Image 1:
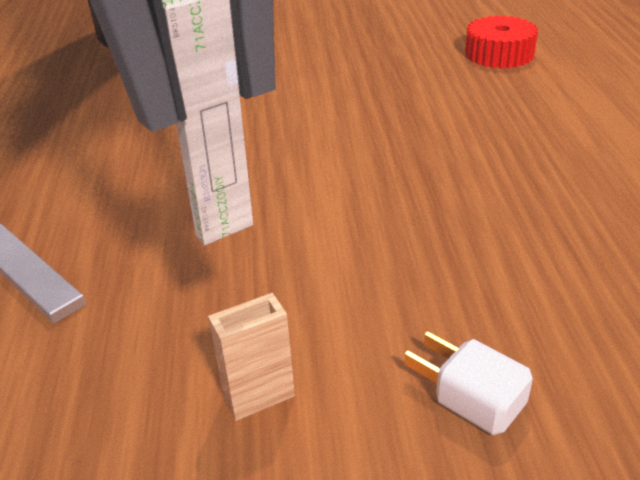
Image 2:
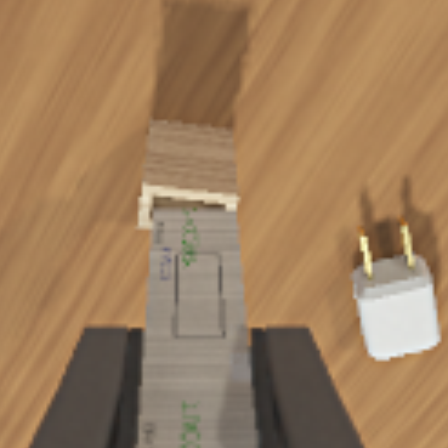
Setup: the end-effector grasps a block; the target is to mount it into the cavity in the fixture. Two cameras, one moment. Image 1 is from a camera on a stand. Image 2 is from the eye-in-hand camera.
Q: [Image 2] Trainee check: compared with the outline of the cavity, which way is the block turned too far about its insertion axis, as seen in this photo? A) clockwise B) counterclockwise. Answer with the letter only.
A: B

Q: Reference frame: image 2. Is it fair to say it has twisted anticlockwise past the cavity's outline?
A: Yes

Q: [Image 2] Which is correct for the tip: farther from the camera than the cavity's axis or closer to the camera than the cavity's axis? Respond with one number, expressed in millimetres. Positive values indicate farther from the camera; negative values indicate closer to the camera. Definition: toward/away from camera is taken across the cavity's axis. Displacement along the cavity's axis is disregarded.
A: -12.2

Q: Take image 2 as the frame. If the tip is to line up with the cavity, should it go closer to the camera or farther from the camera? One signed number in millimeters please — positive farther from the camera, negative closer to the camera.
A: 12.2

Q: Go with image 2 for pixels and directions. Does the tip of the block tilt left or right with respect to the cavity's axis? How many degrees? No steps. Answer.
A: left, 0.4°

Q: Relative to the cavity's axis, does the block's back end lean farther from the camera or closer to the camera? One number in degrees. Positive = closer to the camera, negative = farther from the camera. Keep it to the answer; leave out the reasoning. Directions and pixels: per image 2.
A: -1.1

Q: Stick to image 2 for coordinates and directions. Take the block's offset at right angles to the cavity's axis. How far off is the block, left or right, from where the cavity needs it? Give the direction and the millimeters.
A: 1.7 mm right

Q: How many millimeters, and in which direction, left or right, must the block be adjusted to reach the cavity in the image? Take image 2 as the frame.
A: 1.7 mm, left
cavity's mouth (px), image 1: (247, 315)
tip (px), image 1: (225, 232)
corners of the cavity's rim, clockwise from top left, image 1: (218, 318), (268, 299), (276, 311), (225, 331)
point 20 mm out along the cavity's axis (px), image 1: (240, 270)
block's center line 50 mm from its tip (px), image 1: (205, 94)
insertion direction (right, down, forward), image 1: [0.04, 0.78, 0.62]
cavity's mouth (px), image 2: (187, 211)
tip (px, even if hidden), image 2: (194, 219)
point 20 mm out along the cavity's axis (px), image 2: (186, 251)
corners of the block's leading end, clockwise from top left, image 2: (157, 211), (231, 211), (231, 227), (158, 228)
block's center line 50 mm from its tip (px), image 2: (196, 360)
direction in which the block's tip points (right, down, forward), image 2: [-0.01, -0.47, 0.88]
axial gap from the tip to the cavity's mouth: 27.0 mm
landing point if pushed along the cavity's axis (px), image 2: (194, 167)
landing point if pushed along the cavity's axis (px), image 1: (234, 293)
